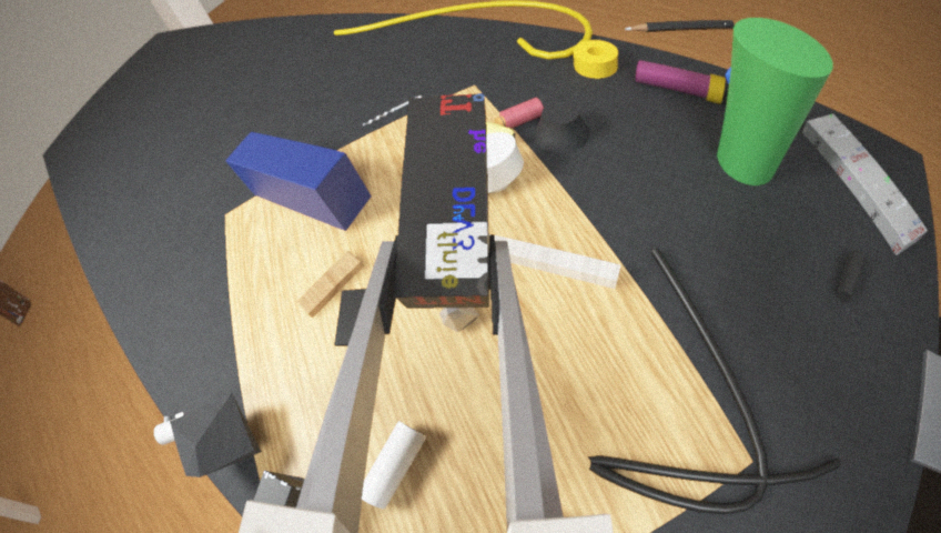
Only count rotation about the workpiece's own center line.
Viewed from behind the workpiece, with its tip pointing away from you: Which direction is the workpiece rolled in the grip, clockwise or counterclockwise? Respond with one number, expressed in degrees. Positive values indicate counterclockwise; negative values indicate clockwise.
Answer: 5
